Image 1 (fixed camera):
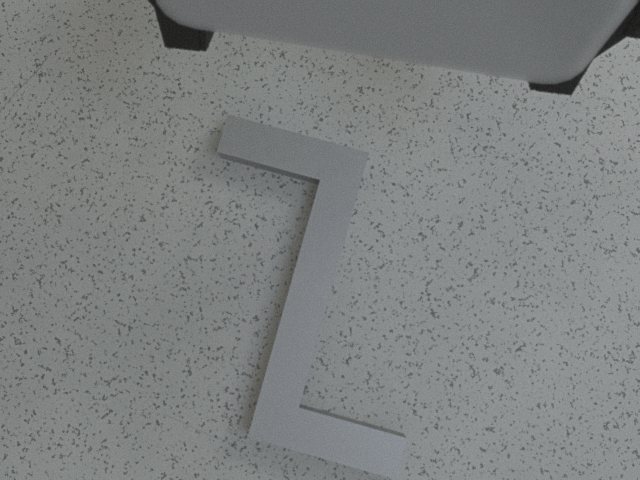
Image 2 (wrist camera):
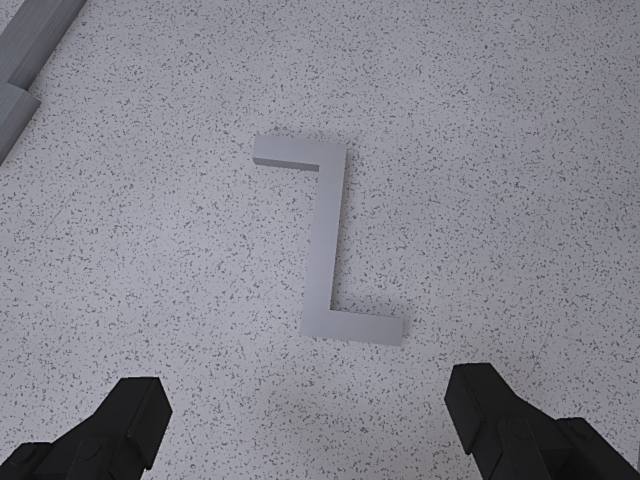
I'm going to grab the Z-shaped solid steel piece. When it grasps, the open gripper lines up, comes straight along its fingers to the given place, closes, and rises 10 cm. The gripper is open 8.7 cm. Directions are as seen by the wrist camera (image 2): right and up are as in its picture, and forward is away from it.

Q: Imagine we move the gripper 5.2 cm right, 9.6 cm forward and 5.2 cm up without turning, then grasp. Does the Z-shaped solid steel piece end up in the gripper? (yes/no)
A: no

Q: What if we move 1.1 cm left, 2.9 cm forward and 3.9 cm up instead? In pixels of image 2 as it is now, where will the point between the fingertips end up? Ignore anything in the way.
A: (283, 256)

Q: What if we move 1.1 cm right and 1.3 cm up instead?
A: (345, 347)

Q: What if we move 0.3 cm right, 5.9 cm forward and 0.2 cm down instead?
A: (318, 336)

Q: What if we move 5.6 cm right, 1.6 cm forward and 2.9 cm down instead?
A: (466, 448)

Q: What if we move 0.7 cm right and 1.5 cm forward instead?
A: (329, 368)

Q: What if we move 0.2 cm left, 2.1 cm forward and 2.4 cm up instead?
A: (305, 299)
